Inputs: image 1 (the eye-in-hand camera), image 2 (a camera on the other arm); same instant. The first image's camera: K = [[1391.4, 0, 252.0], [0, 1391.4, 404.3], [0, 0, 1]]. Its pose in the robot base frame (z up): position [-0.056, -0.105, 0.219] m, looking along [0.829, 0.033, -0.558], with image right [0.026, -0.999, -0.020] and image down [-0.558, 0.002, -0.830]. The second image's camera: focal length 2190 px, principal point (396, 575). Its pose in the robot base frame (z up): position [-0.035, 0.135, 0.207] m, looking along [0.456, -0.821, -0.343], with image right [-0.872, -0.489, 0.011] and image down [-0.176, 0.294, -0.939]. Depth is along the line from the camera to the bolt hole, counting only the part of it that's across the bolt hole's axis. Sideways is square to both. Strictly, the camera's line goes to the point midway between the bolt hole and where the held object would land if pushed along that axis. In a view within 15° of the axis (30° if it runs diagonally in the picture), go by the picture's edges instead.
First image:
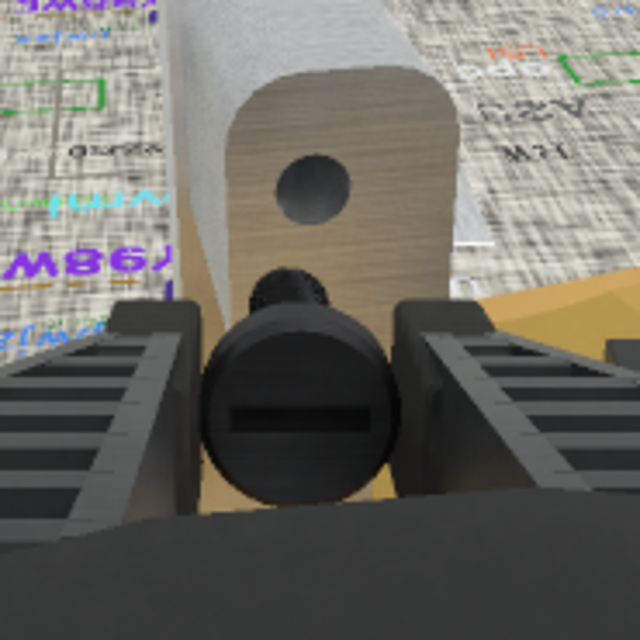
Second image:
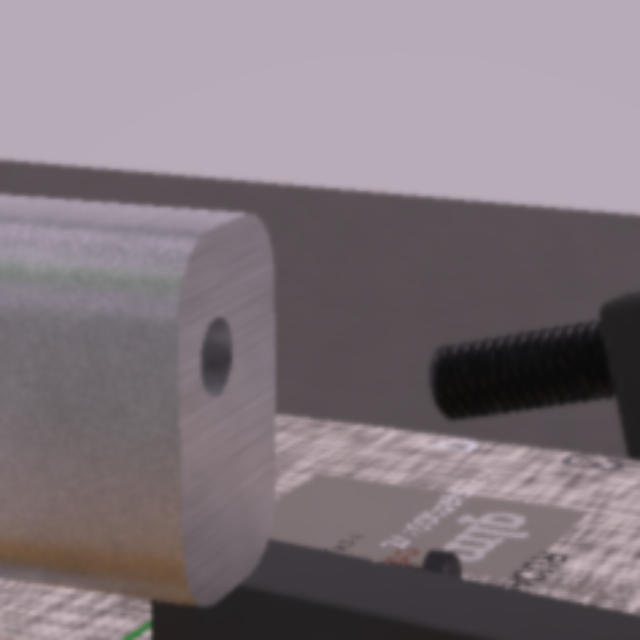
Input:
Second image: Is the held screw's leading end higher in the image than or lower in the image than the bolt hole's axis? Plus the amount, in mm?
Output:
lower, 1 mm
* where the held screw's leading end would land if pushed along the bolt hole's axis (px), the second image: (186, 358)
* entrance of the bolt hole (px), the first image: (313, 190)
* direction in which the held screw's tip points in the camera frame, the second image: [-0.86, 0.09, 0.51]
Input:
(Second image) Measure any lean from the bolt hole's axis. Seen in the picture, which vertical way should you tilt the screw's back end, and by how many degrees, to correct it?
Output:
Down, 13°
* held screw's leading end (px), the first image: (288, 305)
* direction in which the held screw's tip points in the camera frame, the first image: [0.00, -0.32, 0.95]
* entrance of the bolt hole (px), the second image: (216, 357)
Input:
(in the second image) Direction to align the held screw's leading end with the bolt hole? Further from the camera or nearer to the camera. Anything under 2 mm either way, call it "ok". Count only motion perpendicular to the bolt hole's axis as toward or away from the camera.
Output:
further
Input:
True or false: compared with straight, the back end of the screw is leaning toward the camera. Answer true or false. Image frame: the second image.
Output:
true
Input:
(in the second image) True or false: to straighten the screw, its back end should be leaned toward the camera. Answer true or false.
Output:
false
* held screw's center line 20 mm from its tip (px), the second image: (589, 361)
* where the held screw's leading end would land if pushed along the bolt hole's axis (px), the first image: (243, 181)
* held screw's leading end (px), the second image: (447, 383)
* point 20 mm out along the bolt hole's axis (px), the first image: (342, 253)
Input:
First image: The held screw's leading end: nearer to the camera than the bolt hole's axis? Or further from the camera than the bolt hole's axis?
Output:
nearer
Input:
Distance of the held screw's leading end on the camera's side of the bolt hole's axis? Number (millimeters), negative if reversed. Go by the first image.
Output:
+6
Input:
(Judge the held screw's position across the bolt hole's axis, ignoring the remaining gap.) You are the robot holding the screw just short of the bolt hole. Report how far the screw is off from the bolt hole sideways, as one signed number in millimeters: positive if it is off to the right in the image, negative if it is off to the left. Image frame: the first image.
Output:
-9 mm
